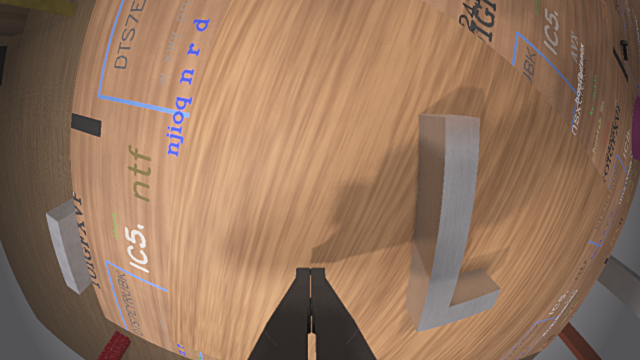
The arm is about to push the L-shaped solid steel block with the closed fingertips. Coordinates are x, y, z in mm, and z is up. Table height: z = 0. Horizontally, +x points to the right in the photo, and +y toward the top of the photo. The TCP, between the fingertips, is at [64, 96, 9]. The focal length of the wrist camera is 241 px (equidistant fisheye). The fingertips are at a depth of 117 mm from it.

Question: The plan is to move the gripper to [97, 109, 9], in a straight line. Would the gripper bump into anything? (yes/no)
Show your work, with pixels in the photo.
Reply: Path of the gripper's tip: [310, 273] to [377, 249]
Height above the table: 9 mm to 9 mm
Nothing is in the way.
Answer: no

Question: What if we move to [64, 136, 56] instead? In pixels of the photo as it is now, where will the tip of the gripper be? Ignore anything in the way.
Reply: [308, 266]

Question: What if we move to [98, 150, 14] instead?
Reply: [390, 172]

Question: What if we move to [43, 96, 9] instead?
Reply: [269, 272]
